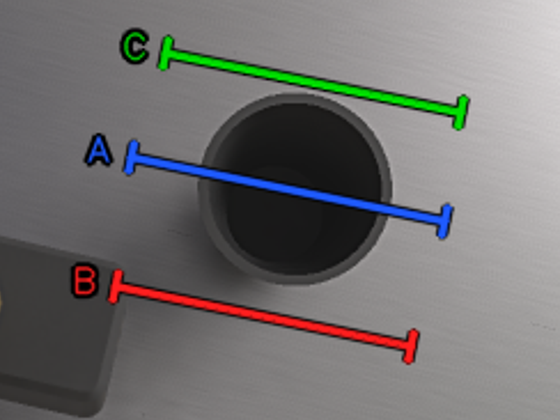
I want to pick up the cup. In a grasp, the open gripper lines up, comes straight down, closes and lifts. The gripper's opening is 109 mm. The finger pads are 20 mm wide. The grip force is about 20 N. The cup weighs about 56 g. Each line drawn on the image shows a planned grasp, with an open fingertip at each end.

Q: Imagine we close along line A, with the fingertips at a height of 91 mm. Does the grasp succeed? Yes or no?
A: Yes
